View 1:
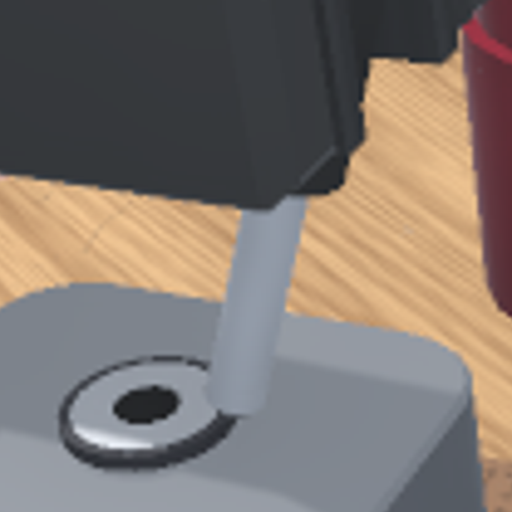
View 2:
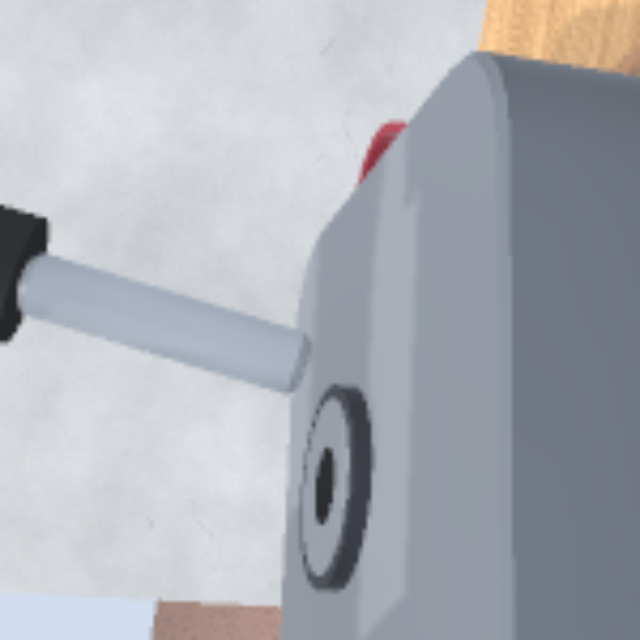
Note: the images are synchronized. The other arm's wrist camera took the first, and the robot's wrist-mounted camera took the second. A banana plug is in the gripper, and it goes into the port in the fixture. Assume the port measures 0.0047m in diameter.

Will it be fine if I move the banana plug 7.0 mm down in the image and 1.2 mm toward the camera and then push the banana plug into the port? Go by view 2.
Not yet. Tilt the banana plug's rear end 12° down in the image and 14° toward the camera, pivoting on its tip. Then make that move, and guide it straight in.
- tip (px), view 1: (232, 406)
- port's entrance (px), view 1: (147, 405)
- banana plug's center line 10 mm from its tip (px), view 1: (260, 276)
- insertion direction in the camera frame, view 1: [0.12, 0.84, 0.53]
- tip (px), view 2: (305, 366)
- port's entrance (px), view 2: (325, 485)
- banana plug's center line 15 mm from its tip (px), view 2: (71, 295)
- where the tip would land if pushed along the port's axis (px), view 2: (331, 369)
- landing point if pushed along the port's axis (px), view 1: (236, 426)
